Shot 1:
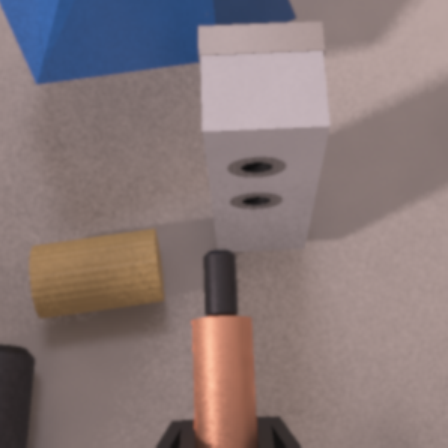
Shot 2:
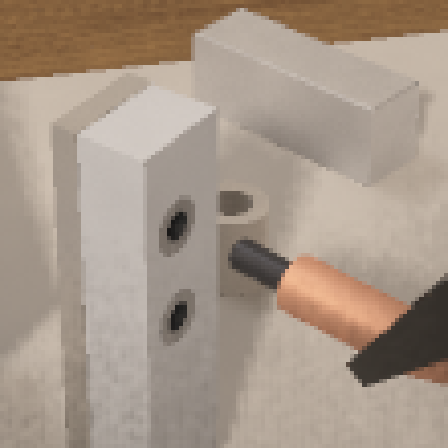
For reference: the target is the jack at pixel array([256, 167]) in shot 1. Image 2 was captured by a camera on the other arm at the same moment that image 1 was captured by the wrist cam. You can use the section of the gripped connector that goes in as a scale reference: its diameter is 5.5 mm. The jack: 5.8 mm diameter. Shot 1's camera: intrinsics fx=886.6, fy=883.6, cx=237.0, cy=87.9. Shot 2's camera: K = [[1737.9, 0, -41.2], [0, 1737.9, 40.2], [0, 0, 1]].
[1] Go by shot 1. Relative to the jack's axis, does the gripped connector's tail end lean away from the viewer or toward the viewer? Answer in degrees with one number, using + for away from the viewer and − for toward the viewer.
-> 6
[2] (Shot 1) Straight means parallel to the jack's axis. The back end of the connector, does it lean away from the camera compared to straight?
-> Yes
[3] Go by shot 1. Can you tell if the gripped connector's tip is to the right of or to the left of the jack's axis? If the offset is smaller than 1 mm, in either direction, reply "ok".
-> Left
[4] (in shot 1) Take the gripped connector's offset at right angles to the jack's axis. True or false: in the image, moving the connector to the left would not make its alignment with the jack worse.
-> False
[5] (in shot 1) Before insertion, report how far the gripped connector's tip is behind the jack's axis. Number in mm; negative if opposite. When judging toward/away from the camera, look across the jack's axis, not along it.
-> -6.3
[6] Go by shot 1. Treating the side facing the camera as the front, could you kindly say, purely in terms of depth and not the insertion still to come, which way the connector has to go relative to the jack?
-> Toward the back
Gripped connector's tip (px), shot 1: (219, 251)
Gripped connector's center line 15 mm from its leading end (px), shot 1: (222, 344)
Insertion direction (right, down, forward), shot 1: [-0.04, -0.90, 0.43]
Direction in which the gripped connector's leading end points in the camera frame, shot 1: [-0.05, -0.94, 0.34]
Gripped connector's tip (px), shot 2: (235, 251)
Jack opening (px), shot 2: (177, 226)
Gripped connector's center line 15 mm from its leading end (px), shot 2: (315, 292)
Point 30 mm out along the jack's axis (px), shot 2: (329, 291)
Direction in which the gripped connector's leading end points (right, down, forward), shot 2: [-0.74, -0.36, 0.57]
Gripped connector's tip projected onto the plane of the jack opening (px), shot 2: (151, 215)
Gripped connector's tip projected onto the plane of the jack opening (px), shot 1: (216, 156)
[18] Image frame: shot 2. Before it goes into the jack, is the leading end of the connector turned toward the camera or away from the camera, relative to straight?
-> toward
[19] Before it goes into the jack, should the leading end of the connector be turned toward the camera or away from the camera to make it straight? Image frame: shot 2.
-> away
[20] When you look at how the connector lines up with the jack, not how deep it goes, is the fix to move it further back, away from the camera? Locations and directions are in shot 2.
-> Yes
